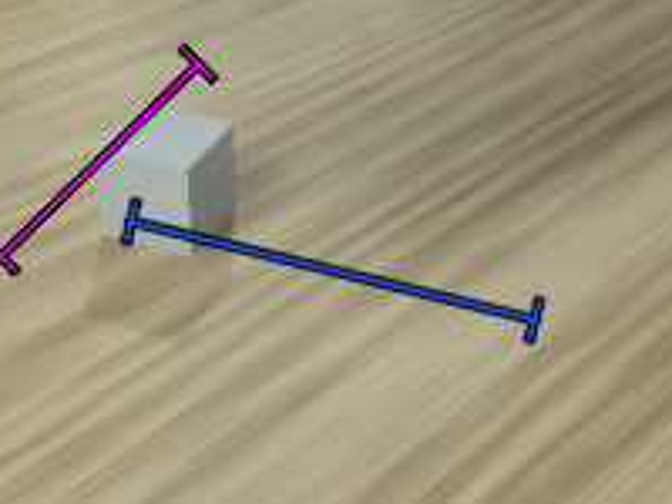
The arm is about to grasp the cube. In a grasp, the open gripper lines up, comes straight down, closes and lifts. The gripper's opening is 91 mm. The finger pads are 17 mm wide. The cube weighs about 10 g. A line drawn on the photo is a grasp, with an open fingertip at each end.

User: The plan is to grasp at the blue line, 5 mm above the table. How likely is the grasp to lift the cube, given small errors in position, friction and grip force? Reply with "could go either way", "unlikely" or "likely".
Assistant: unlikely
